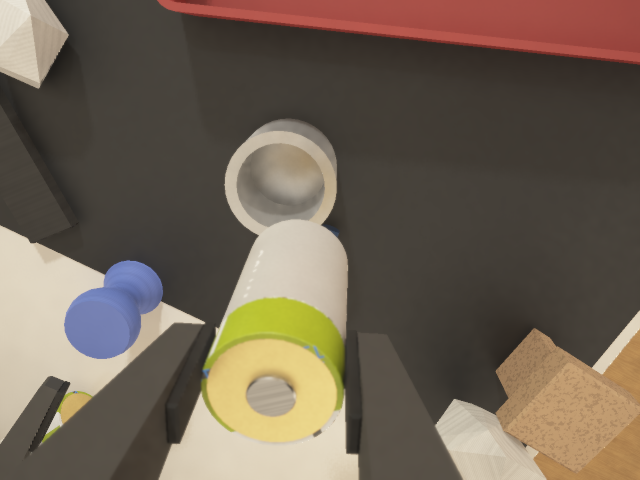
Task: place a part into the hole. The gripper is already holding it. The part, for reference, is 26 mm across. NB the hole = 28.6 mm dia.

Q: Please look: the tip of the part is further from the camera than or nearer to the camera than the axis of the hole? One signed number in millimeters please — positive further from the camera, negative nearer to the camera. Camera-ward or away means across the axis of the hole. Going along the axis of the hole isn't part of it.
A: 8
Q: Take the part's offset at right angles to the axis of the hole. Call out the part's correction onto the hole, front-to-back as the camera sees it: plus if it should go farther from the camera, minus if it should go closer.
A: -8 mm
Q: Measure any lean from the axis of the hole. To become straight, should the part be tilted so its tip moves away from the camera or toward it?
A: It should be tilted so its tip moves away from the camera.
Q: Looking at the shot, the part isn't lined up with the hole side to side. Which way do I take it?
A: Left
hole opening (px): (280, 187)
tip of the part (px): (298, 264)
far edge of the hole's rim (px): (269, 227)
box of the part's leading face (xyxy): [249, 219, 347, 306]
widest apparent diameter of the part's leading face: 98 px
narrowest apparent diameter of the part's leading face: 86 px
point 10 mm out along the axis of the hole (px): (277, 195)
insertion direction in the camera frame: [0.03, -0.34, 0.94]
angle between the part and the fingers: 6°
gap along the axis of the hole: 38 mm
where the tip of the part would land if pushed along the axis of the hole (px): (306, 220)
